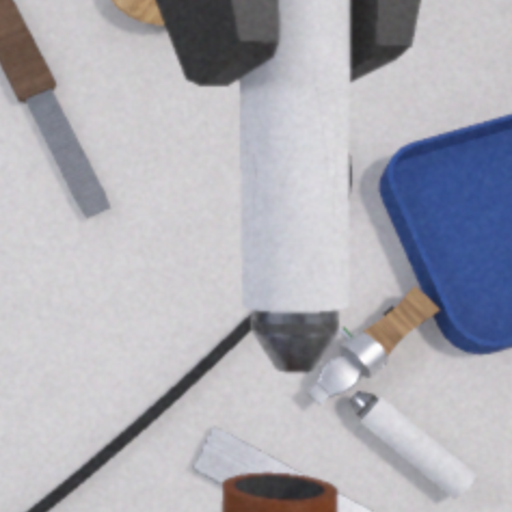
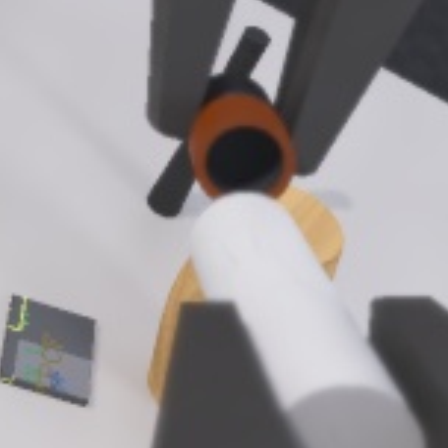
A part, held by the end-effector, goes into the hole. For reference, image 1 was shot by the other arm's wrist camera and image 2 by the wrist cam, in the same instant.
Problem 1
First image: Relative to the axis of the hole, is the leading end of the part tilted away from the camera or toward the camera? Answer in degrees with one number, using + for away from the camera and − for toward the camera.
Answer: 4

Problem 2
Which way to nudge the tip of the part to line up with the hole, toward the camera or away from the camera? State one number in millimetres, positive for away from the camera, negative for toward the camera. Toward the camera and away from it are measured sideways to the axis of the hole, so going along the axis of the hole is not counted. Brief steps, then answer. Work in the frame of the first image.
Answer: The first image: leading end at (295, 369), hole at (279, 487)
The second image: leading end at (232, 220), hole at (244, 163)
Let g be the gap along the axis, d the offset away from the first image's camera, and s the offset to the right in the first image
s ≈ 1.9 mm
In the first image it looks 16.0 mm out along the axis: 0.96 g + 0.26 d = 16.0
In the second image it looks -4.2 mm across the axis (right is positive): -0.78 d - 0.63 s = -4.2
Solving: g = 15.6 mm, d = 3.8 mm
Answer: -3.8

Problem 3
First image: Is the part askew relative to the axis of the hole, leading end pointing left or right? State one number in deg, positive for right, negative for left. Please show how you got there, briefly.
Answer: Leading end at (295, 369)
30 mm back along its center line: (293, 148)
If it were straight, that would be at (297, 149)
The difference has a component of 4.1 px left
At about 7.65 px/mm, that's 4.1 / 7.65 = 0.5 mm
Its back end leans asin(0.5 / 30) = 1° that way, so its leading end points right
Answer: 1
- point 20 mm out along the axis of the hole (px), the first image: (281, 339)
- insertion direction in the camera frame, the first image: [0.00, 1.00, 0.05]
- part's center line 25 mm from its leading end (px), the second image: (269, 298)
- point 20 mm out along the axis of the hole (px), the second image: (264, 217)
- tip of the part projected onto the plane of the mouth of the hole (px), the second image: (219, 177)
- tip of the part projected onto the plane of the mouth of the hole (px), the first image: (293, 480)

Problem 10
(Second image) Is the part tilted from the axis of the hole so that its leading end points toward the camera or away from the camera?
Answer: away

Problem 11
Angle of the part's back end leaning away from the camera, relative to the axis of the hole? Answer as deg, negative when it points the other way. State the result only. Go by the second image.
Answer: -2
